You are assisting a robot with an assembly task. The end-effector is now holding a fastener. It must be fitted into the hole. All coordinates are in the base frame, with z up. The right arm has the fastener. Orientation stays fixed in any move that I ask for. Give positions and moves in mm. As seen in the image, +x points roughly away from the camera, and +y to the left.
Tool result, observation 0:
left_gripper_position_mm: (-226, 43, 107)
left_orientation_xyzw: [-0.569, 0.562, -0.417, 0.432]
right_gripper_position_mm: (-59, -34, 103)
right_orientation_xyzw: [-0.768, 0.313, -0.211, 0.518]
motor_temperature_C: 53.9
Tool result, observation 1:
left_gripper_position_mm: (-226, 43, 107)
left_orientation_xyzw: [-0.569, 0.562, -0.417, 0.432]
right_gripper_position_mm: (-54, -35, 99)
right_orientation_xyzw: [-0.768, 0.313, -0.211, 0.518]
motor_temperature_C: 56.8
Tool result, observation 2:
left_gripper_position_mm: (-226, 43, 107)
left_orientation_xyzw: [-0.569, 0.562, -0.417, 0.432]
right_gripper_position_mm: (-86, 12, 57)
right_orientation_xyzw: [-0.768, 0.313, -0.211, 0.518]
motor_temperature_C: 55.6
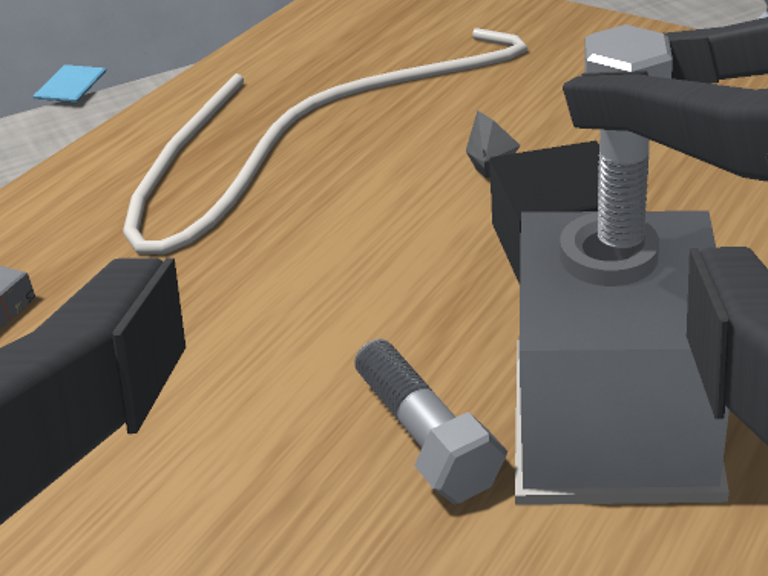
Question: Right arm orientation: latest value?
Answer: [-0.768, 0.313, -0.211, 0.518]

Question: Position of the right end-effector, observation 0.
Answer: (-59, -34, 103)
